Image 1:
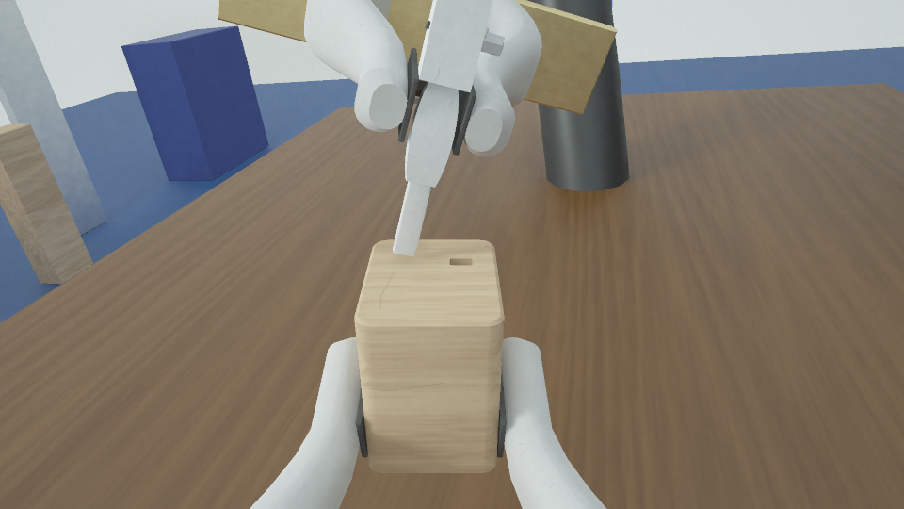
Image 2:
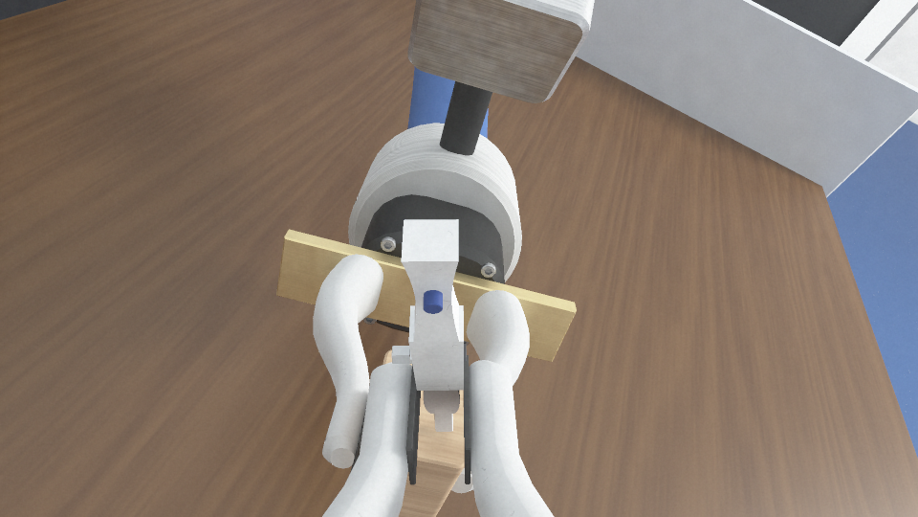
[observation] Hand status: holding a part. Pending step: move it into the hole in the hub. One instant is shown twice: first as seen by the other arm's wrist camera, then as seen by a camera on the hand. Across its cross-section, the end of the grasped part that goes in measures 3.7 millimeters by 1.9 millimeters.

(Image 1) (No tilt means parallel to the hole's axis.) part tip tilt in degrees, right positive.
-14
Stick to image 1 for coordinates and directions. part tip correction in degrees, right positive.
14
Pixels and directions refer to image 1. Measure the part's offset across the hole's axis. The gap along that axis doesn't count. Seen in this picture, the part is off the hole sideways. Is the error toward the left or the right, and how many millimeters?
Toward the left, 9.6 mm
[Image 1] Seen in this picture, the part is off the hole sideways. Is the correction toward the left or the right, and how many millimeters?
Toward the right, 9.6 mm
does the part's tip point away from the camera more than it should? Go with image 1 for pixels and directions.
no
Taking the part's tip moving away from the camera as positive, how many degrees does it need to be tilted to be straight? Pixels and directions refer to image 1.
13°
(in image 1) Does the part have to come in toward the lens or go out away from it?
in
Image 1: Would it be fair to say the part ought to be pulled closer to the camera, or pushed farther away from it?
pulled
